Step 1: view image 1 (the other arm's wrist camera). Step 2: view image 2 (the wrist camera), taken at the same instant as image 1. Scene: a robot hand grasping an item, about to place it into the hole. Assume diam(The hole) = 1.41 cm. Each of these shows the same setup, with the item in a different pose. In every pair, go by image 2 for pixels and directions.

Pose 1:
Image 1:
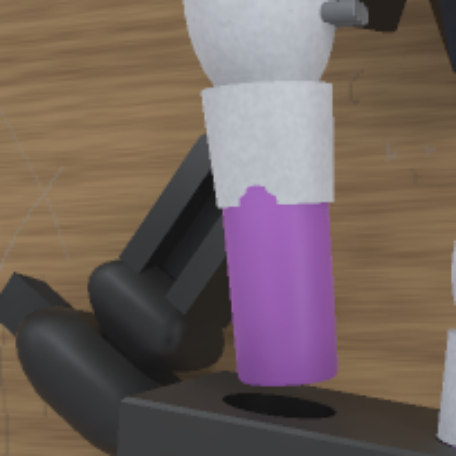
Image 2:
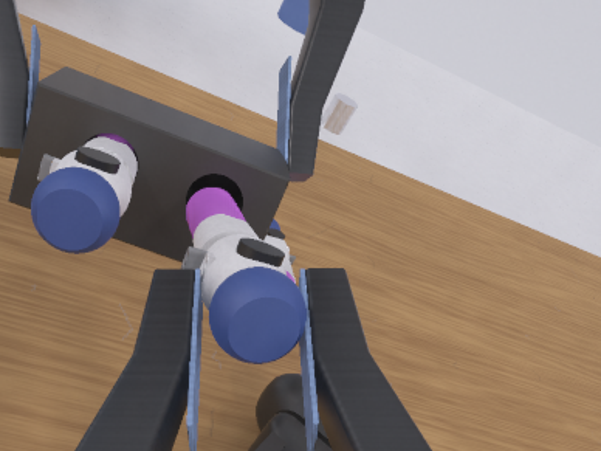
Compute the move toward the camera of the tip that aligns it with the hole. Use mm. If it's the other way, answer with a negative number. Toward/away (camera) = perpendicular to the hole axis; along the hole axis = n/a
1
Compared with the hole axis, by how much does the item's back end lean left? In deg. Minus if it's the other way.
-11
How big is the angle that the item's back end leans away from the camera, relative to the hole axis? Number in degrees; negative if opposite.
-2
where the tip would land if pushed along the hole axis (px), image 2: [211, 206]

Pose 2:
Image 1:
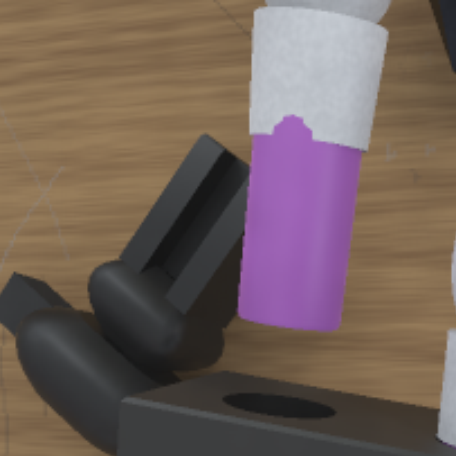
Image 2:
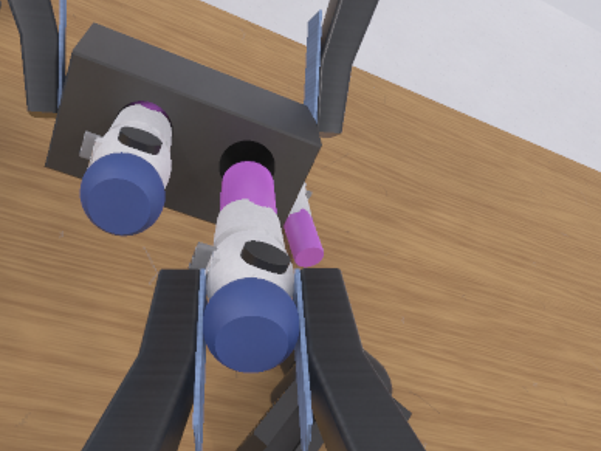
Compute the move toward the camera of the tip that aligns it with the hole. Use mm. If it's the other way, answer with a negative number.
0
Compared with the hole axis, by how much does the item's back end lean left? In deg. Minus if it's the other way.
0
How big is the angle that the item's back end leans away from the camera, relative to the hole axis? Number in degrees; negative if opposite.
0
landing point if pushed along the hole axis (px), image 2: [247, 167]

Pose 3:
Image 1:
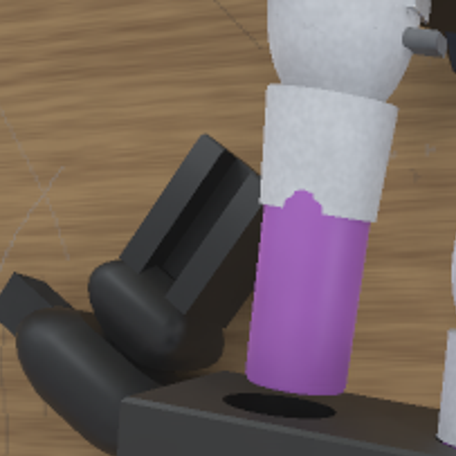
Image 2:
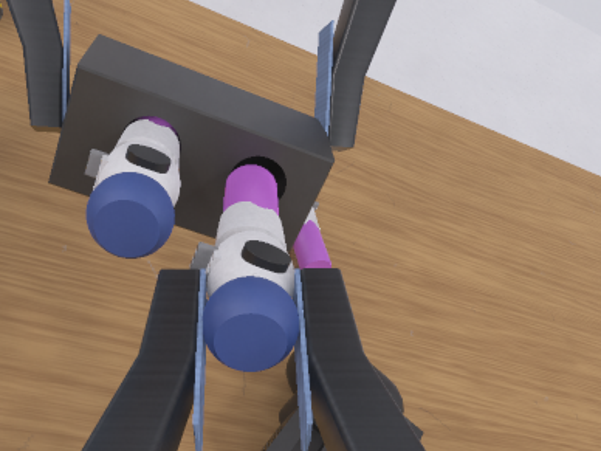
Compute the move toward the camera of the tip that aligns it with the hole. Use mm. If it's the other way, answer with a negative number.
0
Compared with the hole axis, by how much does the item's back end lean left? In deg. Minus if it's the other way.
1
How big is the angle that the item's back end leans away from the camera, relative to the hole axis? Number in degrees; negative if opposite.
-1
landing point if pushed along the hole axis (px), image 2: [250, 183]
